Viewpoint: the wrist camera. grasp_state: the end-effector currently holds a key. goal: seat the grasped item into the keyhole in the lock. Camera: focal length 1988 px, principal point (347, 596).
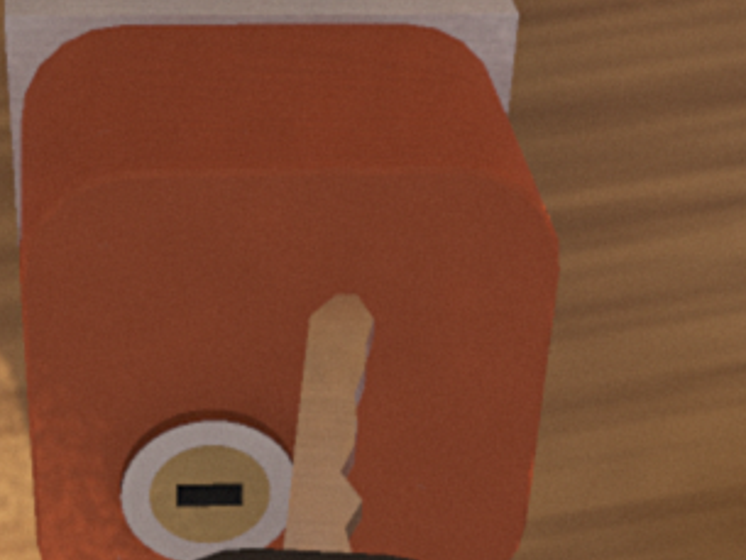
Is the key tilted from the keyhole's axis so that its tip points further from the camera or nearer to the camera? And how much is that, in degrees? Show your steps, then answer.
If it were straight, the key would be seen about 32° from end-on
It's seen about 46° from end-on
Its back end leans 46 - 32 = 14° further from the camera, so its tip points nearer to the camera
Final answer: Nearer, 14°

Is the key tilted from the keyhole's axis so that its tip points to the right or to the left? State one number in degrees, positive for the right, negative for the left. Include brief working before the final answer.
Tip at (347, 304)
20 mm back along its center line: (330, 466)
If it were straight, that would be at (375, 422)
The difference has a component of 50.3 px to the left
At about 11.33 px/mm, that's 50.3 / 11.33 = 4.4 mm
Its back end leans asin(4.4 / 20) = 13° that way, so its tip points to the right
Final answer: 13

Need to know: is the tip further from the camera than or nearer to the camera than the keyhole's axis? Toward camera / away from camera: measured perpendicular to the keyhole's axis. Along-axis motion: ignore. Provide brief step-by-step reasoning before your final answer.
Tip at (347, 304), keyhole at (210, 494)
Gap along the axis ≈ 2.3 mm
Pushed straight in, it lands at (344, 291)
Its miss has a component of 177.3 px nearer to the camera
Scale that way ≈ 8.42 px/mm
Offset = 177.3 / 8.42 = 21.1 mm
Final answer: Nearer

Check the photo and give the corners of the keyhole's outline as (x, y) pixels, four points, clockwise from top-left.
(176, 484), (243, 482), (243, 505), (176, 507)

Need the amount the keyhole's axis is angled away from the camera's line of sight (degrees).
36°

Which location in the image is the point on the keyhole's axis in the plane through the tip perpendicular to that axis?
(211, 508)
